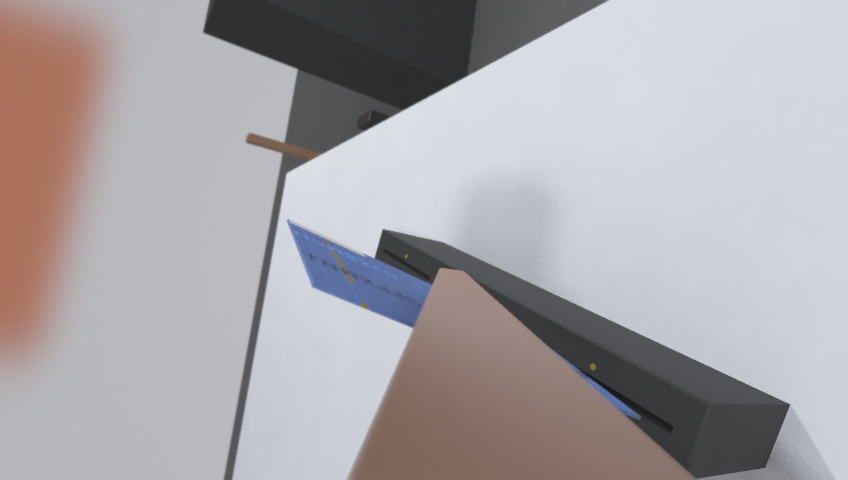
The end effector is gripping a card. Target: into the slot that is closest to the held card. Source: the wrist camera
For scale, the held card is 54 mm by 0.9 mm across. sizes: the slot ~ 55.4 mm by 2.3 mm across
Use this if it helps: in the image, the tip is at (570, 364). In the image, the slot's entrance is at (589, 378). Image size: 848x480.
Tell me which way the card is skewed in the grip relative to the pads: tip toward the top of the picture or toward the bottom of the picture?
down
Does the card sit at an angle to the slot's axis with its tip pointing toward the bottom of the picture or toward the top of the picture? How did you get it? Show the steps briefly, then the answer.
Tip at (570, 364)
50 mm back along its center line: (431, 303)
If it were straight, that would be at (428, 355)
The difference has a component of 52.6 px toward the top of the picture
At about 4.21 px/mm, that's 52.6 / 4.21 = 12.5 mm
Its rear end leans asin(12.5 / 50) = 14° that way, so its tip points toward the bottom of the picture
So: down
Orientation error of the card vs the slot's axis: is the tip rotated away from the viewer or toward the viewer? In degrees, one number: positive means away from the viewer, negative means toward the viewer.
-3
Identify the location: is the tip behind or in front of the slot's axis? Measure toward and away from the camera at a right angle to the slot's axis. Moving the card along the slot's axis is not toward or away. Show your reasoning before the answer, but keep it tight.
Tip at (570, 364), slot at (589, 378)
Gap along the axis ≈ 13.7 mm
Pushed straight in, it lands at (600, 366)
Its miss has a component of 10.9 px toward the viewer
Scale that way ≈ 2.76 px/mm
Offset = 10.9 / 2.76 = 3.9 mm
So: in front
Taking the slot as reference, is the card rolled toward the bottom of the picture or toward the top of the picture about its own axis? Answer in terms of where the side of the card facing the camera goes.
down
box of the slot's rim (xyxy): [529, 338, 673, 434]
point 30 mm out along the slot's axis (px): (519, 375)
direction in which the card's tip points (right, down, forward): [0.81, 0.41, 0.41]
